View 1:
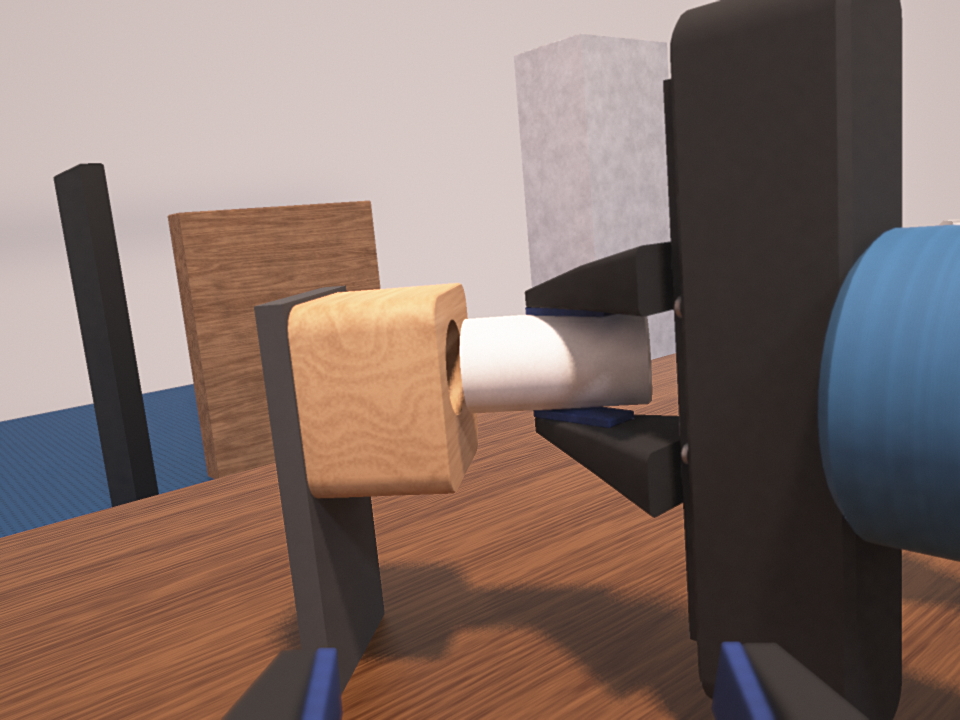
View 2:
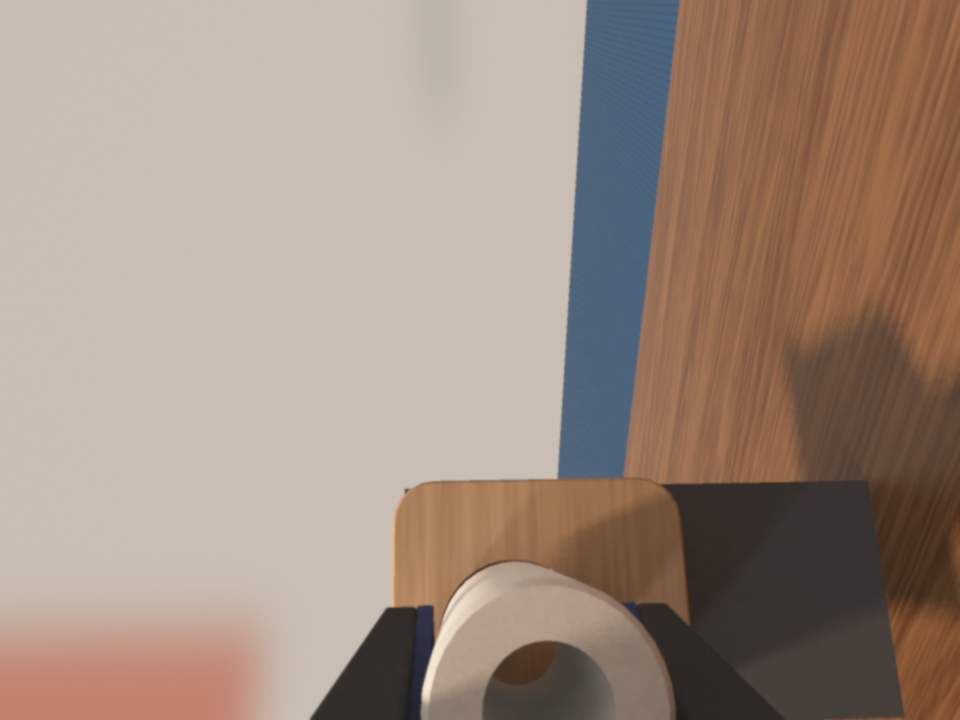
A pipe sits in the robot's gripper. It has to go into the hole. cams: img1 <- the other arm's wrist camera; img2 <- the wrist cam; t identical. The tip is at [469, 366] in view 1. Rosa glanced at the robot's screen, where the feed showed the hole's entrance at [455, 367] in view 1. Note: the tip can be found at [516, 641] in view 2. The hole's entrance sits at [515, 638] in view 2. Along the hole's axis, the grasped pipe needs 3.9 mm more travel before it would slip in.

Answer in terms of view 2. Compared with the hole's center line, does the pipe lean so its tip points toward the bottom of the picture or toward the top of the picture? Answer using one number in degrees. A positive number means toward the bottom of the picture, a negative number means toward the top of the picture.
0
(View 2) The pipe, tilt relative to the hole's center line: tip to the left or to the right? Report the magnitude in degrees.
0°
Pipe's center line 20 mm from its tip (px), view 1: [539, 362]
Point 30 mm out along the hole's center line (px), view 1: [561, 360]
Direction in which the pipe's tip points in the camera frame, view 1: [-0.98, 0.06, 0.17]
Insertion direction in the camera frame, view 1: [-0.98, 0.06, 0.17]
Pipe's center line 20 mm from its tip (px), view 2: [526, 661]
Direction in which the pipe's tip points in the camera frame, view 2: [-0.01, 0.25, 0.97]
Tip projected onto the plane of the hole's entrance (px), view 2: [515, 638]
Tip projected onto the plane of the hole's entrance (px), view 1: [455, 367]
